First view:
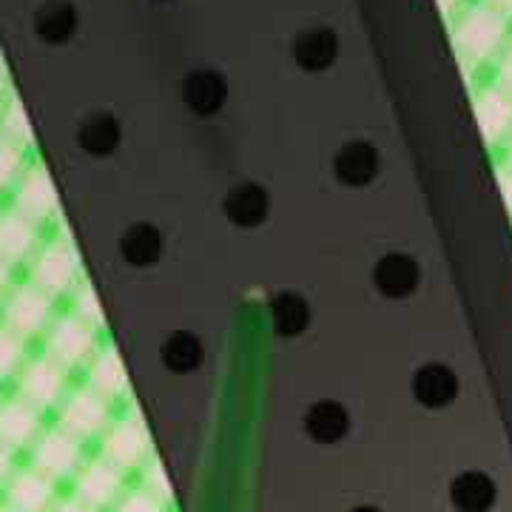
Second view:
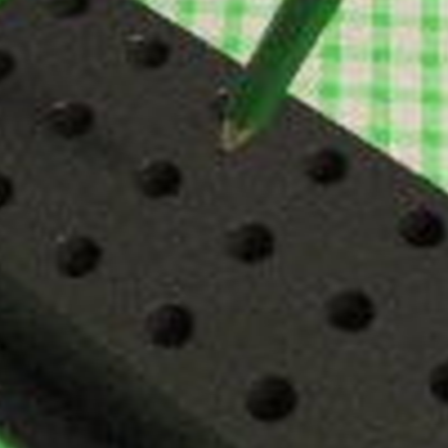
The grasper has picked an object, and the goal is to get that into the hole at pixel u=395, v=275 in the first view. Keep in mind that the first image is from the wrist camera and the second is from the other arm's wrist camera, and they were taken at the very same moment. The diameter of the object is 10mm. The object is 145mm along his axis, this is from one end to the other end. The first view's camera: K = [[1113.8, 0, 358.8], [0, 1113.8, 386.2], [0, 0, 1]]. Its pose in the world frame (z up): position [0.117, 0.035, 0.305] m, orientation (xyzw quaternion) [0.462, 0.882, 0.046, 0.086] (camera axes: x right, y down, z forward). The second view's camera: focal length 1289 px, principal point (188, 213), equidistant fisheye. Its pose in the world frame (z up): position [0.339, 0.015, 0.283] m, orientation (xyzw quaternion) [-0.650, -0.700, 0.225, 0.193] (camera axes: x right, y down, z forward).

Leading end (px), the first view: (257, 284)
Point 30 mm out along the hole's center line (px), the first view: (385, 283)
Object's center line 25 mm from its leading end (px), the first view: (250, 325)
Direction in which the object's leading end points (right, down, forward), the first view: [-0.02, -0.43, 0.90]
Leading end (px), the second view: (222, 153)
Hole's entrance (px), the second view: (324, 165)
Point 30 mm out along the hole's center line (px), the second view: (332, 88)
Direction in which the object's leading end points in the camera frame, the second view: [-0.23, 0.39, 0.89]
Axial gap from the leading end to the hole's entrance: 26 mm
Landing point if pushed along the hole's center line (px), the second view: (222, 218)
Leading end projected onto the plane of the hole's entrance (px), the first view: (277, 277)
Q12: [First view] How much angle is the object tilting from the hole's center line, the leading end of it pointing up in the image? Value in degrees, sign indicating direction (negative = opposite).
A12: 16
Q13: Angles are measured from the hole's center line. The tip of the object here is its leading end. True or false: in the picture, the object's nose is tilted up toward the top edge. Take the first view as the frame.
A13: True
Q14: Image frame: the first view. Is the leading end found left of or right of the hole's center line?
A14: Left
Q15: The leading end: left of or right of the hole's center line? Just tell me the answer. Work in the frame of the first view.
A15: Left
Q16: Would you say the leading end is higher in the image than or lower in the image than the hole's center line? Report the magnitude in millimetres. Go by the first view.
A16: 1 mm lower
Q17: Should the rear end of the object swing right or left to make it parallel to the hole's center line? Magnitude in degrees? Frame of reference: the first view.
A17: 7 deg left
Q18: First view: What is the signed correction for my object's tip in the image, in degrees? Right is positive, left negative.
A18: 7°
